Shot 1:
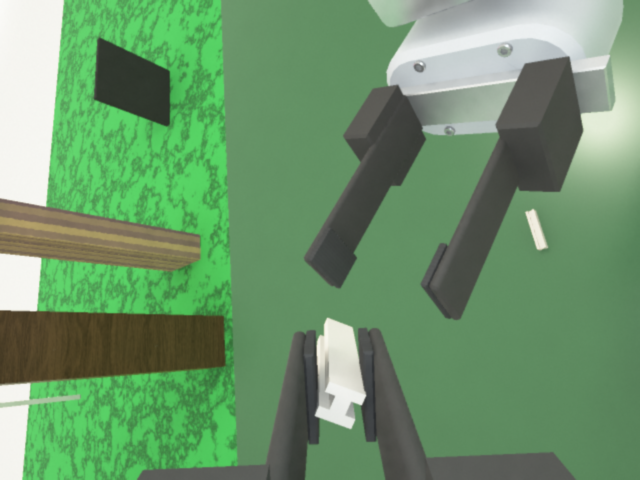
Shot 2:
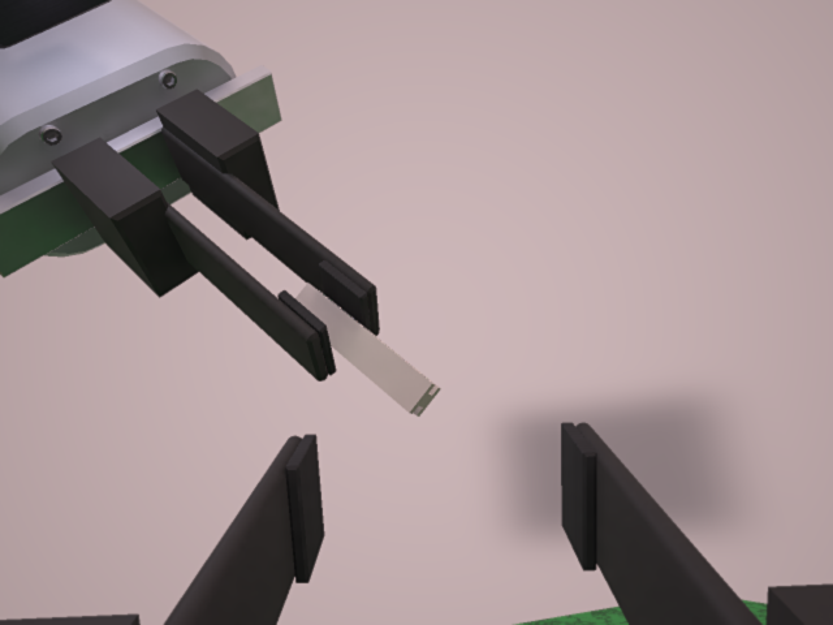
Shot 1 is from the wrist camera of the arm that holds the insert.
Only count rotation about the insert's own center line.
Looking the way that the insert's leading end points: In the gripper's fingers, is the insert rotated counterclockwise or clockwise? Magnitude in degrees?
25° clockwise
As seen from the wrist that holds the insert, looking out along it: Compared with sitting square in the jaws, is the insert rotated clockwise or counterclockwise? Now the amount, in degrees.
25° clockwise
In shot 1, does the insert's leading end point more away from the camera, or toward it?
away
